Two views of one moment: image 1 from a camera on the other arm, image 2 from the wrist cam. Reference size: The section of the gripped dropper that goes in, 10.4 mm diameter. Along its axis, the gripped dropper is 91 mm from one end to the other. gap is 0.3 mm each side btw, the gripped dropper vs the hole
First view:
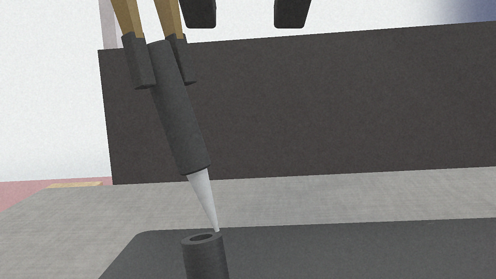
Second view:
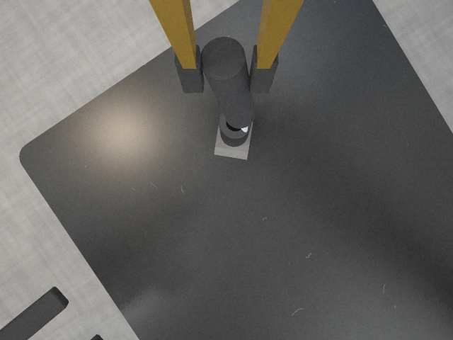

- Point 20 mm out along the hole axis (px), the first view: (193, 195)
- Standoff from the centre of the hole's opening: 1.3 mm
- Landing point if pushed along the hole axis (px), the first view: (217, 233)
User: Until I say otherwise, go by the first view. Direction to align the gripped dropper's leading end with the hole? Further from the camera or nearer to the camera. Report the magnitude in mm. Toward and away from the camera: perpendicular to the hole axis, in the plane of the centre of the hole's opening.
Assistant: Nearer, 0.6 mm
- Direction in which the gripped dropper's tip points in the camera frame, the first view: [0.32, 0.94, 0.10]
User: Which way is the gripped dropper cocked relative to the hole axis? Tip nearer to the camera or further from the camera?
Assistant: Further
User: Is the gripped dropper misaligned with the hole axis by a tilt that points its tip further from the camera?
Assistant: Yes
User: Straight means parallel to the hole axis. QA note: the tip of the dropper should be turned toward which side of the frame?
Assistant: Left
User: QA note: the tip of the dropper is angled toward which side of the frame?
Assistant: Right
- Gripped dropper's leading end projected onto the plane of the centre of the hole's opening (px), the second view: (245, 131)
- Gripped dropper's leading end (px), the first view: (217, 231)
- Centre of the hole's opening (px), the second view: (235, 122)
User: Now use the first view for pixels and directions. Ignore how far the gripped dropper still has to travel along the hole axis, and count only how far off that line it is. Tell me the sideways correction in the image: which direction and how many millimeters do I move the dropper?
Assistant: Left, 8.0 mm
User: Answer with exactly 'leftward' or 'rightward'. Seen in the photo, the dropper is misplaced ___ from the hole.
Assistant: rightward
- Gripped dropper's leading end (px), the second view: (245, 130)
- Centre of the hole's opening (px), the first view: (201, 237)
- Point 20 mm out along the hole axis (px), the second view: (235, 114)
